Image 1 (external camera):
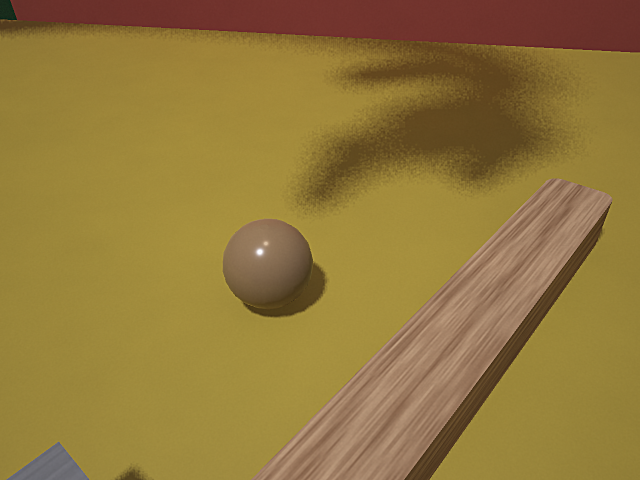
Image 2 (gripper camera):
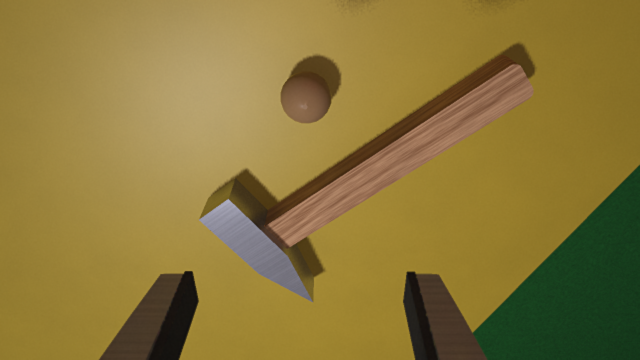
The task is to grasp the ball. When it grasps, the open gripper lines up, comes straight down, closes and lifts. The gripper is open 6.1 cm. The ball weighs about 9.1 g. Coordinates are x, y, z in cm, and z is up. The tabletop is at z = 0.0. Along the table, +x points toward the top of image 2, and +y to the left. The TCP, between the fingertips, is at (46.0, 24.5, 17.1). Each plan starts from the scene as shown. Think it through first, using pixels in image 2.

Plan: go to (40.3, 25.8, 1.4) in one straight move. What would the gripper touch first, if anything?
Path of the gripper's tip: (300, 286) to (294, 182)
Height above the table: 17.1 cm to 1.4 cm
After 16.2 cm, a finger hits the hammer at (341, 191).
Answer: The hammer

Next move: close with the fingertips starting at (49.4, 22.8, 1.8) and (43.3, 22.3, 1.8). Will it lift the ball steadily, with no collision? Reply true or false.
Open fingertips: (343, 46) and (348, 144)
Their height above the table: 1.8 cm
Way in: clear.
Between the pads: nothing. They close 0.3 cm to the side of it.
Answer: false

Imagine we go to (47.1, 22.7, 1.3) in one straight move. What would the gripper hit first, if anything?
Path of the gripper's tip: (300, 286) to (343, 83)
Height above the table: 17.1 cm to 1.3 cm
After 14.6 cm, a finger hits the ball at (287, 101).
Answer: The ball
